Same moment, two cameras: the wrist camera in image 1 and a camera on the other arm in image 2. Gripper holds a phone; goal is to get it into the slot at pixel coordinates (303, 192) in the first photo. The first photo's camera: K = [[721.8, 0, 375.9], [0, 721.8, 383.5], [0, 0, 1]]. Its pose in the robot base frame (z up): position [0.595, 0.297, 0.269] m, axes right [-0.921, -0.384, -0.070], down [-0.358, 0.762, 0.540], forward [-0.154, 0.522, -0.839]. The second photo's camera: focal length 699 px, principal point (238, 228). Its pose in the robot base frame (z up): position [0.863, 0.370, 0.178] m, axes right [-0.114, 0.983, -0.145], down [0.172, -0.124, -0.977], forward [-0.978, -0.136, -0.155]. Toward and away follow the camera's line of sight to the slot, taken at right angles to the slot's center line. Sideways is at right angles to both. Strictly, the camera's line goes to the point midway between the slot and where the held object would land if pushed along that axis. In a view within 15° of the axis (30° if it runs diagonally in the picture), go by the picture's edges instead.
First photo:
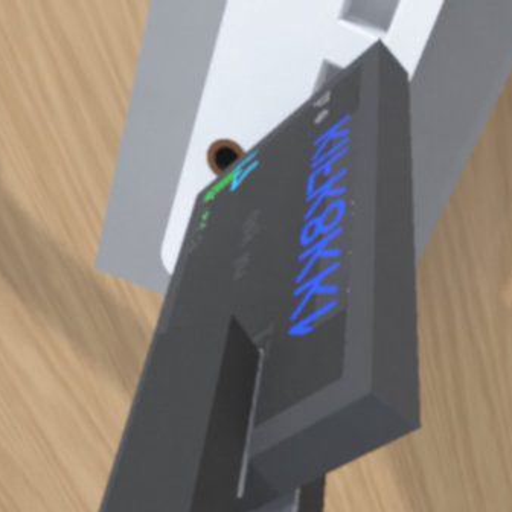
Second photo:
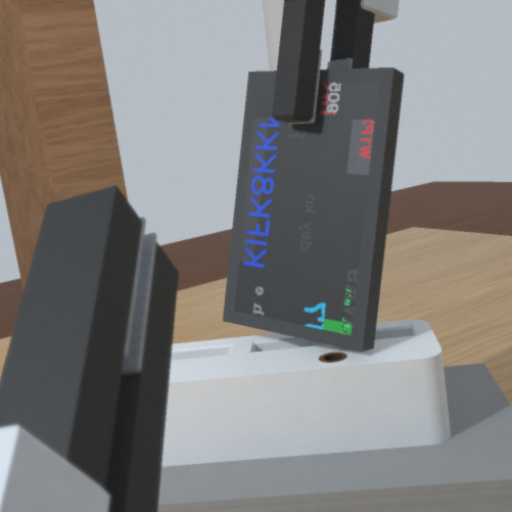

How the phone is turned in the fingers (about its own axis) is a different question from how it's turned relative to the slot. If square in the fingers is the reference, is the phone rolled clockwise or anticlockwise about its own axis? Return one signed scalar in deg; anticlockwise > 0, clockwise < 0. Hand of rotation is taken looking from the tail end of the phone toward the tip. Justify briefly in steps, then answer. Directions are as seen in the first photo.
Across its tip, its midline runs from (280, 122) to (310, 151)
Square in the fingers, that would run from (286, 118) to (304, 154)
So it's rolled about 19° anticlockwise
Answer: 19
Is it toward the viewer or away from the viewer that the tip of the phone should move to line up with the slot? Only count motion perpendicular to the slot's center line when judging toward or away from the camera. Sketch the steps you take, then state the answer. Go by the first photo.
The first photo: tip at (295, 137), slot at (303, 192)
The second photo: tip at (294, 334), slot at (331, 338)
Let g be the gap along the axis, d the offset away from the first photo's camera, and s the offset to the right in the first photo
s ≈ -8.1 mm
In the first photo it looks -10.4 mm out along the axis: 0.35 g + 0.94 d + 0.06 s = -10.4
In the second photo it looks 3.2 mm out along the axis: 0.95 g - 0.06 d + 0.32 s = 3.2
Solving: g = 5.3 mm, d = -12.5 mm
Answer: away
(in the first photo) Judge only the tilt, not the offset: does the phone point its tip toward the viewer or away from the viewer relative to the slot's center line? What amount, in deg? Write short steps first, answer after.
Tip at (295, 137)
50 mm back along its center line: (272, 273)
If it were straight, that would be at (249, 207)
The difference has a component of 49.8 px away from the viewer
At about 4.9 px/mm, that's 49.8 / 4.9 = 10.2 mm
Its tail end leans asin(10.2 / 50) = 12° that way, so its tip points toward the viewer
Answer: toward, 12°
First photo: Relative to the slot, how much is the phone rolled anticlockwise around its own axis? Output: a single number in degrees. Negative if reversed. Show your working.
Across its tip, its midline runs from (280, 122) to (310, 151)
Matched to the slot, that would run from (275, 129) to (315, 144)
So it's rolled about 28° clockwise
Answer: -28
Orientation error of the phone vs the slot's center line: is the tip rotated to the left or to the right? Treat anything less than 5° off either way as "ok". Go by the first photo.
left
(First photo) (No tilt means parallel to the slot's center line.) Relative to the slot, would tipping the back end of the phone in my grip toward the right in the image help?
No
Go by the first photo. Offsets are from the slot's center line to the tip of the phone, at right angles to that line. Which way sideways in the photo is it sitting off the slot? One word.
left
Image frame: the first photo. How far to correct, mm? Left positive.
-8.1 mm
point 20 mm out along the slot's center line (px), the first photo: (290, 219)
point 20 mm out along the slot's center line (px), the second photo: (325, 288)
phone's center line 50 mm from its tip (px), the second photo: (308, 203)
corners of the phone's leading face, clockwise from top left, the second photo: (222, 321), (236, 319), (373, 349), (362, 352)
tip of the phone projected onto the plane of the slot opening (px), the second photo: (296, 347)
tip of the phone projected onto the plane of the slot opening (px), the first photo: (298, 131)
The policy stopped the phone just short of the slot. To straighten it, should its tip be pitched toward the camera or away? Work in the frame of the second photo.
Its tip should be pitched away from the camera.
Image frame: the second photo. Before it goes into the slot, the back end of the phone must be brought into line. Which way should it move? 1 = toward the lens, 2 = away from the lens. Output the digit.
1
